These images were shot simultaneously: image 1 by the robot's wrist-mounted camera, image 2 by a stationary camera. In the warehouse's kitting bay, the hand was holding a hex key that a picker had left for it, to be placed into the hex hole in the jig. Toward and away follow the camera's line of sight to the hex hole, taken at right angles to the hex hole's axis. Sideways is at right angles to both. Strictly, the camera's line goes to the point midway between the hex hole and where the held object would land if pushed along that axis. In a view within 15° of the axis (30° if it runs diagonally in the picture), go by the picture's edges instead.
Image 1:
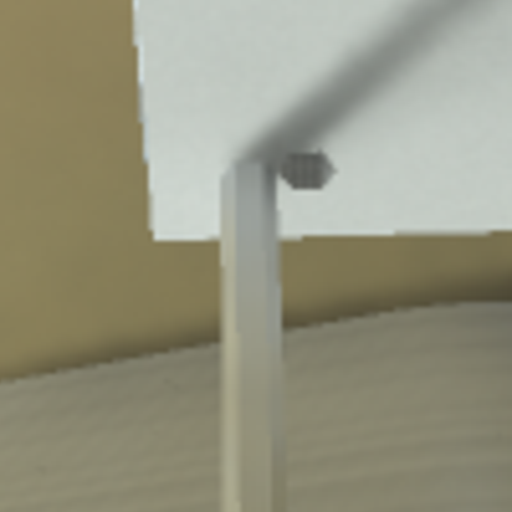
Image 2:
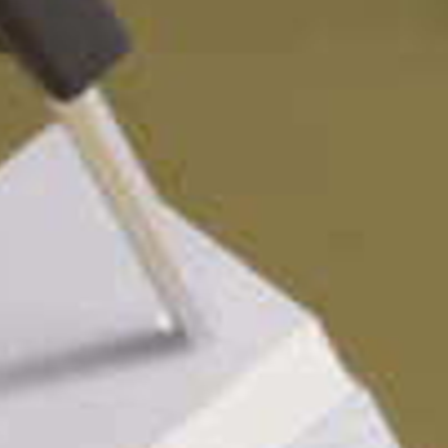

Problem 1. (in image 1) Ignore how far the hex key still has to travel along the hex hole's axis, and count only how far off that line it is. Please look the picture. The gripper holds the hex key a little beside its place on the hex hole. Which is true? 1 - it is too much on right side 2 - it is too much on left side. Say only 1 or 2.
2

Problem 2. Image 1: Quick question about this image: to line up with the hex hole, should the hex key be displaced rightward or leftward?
It should be displaced rightward.
